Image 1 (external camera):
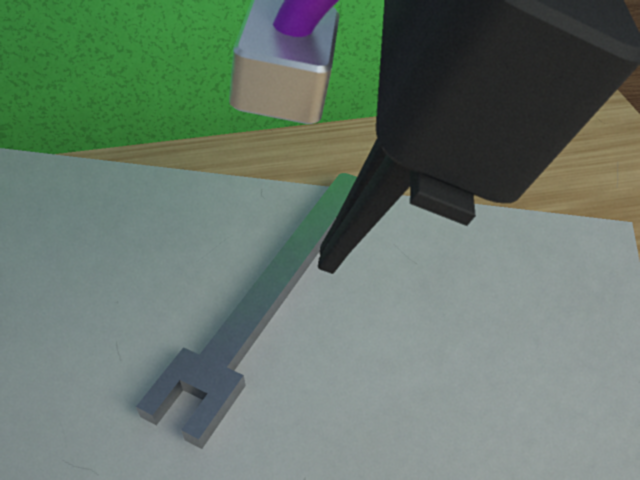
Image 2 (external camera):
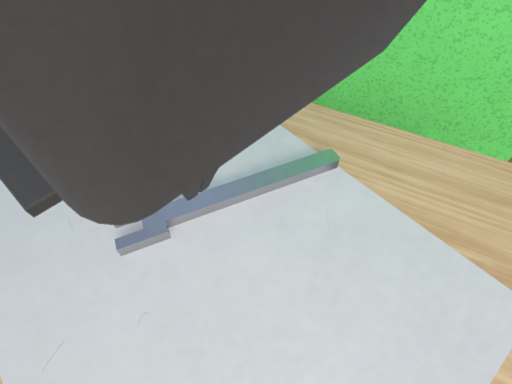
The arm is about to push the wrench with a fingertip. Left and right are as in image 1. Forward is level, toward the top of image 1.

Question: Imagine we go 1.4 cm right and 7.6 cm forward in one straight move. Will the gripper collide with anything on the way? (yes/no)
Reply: no
